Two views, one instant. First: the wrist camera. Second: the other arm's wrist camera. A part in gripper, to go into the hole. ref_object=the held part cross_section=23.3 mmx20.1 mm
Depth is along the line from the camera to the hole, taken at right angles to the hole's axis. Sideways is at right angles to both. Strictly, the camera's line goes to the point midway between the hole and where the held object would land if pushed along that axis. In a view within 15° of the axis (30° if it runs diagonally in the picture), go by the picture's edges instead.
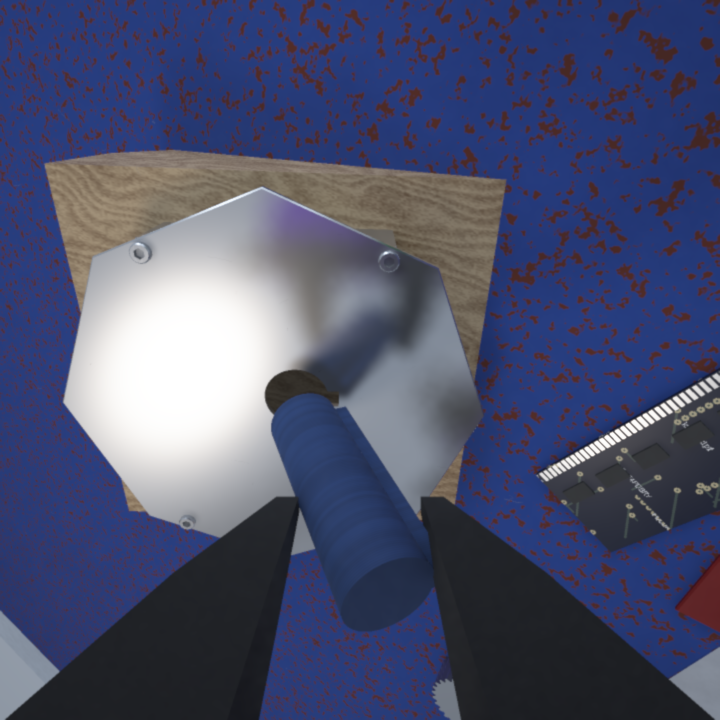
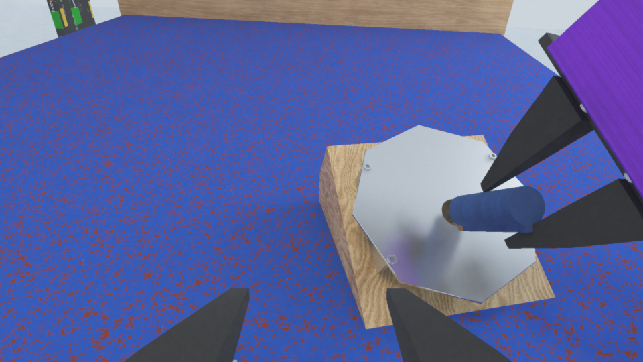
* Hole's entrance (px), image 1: (296, 397)
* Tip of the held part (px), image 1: (304, 422)
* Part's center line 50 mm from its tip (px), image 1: (367, 551)
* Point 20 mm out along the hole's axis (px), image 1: (287, 435)
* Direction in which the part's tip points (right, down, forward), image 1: [-0.37, -0.45, 0.82]
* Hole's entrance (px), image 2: (456, 212)
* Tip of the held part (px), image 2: (463, 210)
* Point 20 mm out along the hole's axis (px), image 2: (469, 199)
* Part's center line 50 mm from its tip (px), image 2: (512, 206)
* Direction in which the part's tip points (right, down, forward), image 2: [-0.16, 0.12, 0.98]
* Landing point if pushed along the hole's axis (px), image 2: (455, 217)
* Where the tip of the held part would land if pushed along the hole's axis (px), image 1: (308, 402)
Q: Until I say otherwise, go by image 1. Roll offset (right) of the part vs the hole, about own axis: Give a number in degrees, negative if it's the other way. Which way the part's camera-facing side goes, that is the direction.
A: -2
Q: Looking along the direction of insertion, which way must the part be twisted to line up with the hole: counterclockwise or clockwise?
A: clockwise
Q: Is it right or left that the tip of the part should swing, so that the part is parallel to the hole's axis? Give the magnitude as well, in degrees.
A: Right, 22°
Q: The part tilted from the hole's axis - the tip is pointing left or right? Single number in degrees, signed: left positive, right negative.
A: 22
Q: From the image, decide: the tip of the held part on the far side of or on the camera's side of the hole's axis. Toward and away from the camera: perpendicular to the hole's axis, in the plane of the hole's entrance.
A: Far side
